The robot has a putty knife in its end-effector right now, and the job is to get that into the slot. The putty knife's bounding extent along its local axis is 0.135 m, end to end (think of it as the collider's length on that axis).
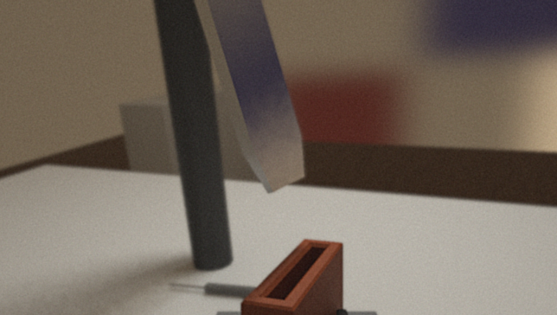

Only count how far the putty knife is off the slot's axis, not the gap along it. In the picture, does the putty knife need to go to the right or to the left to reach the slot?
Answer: It needs to go to the right.
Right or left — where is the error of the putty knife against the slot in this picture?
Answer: Left
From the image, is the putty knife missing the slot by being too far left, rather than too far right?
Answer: Yes
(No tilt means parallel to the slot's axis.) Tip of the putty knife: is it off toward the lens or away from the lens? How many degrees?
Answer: Toward the lens, 8.2°
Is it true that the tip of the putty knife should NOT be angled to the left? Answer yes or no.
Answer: no
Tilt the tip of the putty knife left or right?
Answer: Left
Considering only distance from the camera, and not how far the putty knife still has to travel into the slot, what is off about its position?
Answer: It is too far from the camera
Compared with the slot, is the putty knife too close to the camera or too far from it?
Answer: Too far
